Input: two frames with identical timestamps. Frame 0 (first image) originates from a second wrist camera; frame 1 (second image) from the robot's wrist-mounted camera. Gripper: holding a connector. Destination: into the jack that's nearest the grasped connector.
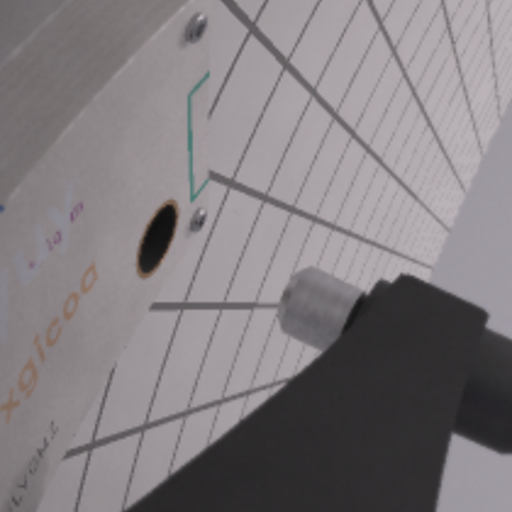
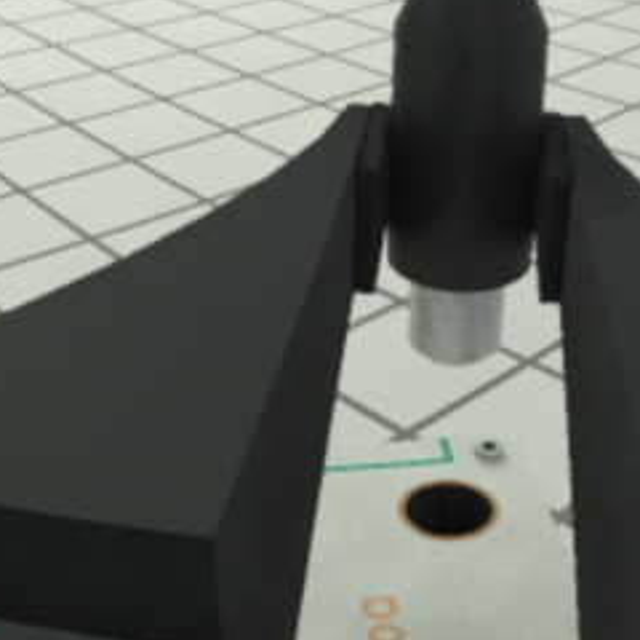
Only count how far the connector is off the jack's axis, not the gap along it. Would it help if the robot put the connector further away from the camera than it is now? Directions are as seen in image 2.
No
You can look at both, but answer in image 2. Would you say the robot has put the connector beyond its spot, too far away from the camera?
Yes
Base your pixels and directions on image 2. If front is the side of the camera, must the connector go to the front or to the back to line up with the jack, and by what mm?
To the front, 1 mm.
